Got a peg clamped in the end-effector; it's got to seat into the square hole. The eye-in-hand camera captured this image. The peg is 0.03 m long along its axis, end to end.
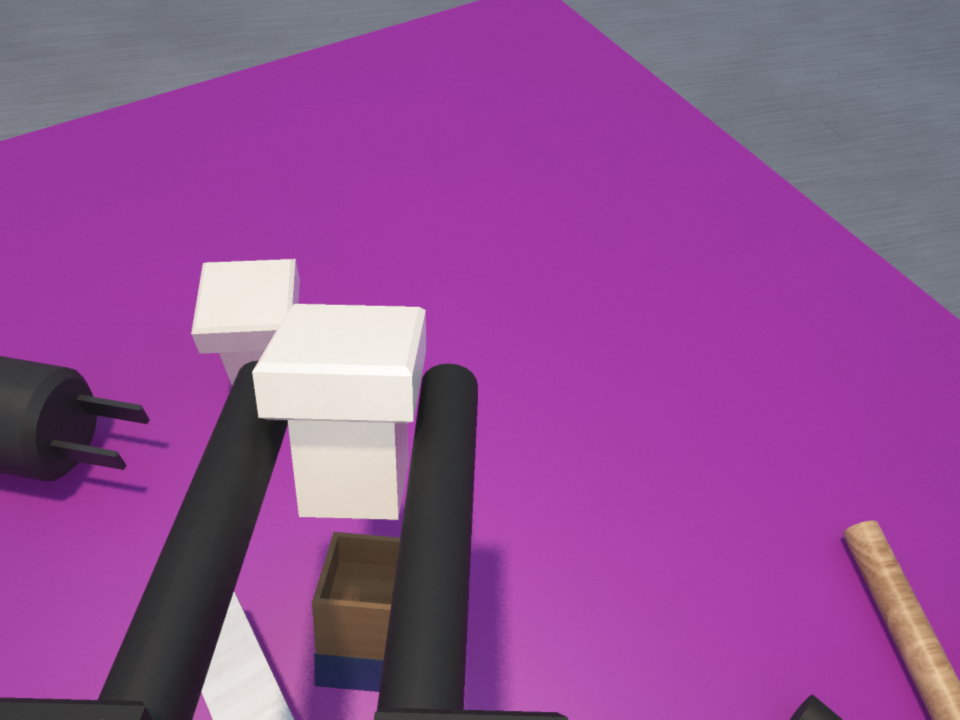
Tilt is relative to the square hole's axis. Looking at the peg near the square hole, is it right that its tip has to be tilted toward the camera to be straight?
No

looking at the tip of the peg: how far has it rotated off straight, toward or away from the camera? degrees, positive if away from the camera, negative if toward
-4°

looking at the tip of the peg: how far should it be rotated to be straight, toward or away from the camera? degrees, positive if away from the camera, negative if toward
+4°

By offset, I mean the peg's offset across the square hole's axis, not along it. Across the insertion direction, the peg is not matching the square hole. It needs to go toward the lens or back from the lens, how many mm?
Back from the lens, 10.3 mm.

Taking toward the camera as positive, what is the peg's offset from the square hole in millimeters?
10.3 mm

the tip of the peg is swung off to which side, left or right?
right

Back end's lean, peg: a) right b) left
b

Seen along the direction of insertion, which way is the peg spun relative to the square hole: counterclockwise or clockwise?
It's spun counterclockwise.

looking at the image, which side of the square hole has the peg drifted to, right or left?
left

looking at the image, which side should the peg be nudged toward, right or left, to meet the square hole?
right
